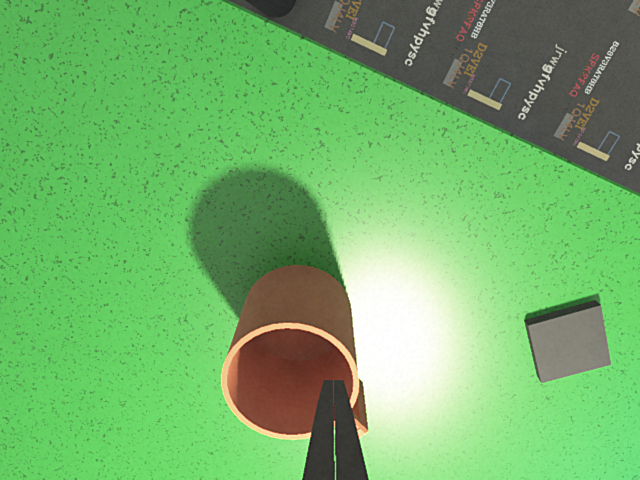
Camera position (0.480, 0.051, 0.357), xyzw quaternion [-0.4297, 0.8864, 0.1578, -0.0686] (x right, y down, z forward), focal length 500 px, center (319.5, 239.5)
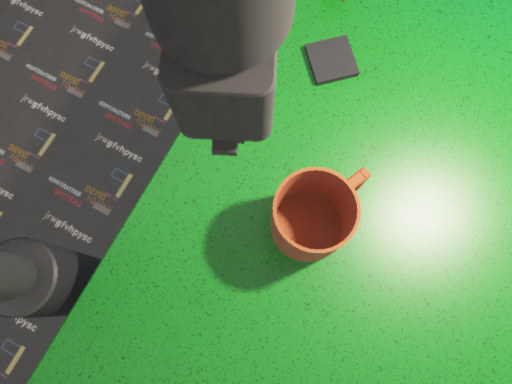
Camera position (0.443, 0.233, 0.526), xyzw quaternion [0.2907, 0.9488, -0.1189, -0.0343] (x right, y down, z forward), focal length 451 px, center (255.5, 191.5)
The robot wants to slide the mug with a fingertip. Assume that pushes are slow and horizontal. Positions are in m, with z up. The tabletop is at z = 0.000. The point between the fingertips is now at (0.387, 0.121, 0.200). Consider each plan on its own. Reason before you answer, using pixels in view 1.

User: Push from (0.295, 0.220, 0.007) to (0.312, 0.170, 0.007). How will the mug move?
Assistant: Center of mass: (300, 345)
Path: (305, 380) to (339, 333)
Looking along the push, its line passes 0.029 m right of the center of mass.
Pushing on the right turns it counterclockwise.
Answer: It slides, and turns counterclockwise by about 30° (seen from above).

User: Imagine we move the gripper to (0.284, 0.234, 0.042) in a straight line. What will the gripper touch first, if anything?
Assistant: Path of the gripper's tip: (333, 390) to (298, 427)
Height above the table: 0.200 m to 0.042 m
After 0.159 m, a finger hits the mug at (309, 433).
Answer: The mug

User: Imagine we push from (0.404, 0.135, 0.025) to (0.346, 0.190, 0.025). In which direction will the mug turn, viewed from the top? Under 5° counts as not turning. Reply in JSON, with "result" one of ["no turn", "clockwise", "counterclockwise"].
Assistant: Center of mass: (300, 345)
Path: (300, 229) to (292, 329)
Looking along the push, its line passes 0.008 m right of the center of mass.
Pushing on the right turns it counterclockwise.
Answer: {"result": "counterclockwise"}

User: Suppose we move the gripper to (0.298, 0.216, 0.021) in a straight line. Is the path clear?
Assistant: Path of the gripper's tip: (333, 390) to (305, 386)
Height above the table: 0.200 m to 0.021 m
After 0.181 m, a finger hits the mug at (318, 429).
Answer: No.

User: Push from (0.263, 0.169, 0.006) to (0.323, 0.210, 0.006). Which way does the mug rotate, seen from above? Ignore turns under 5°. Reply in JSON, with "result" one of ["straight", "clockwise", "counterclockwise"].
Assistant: Center of mass: (300, 345)
Path: (376, 373) to (292, 349)
Looking along the push, its line passes 0.026 m left of the center of mass.
Pushing on the left turns it clockwise.
Answer: {"result": "clockwise"}
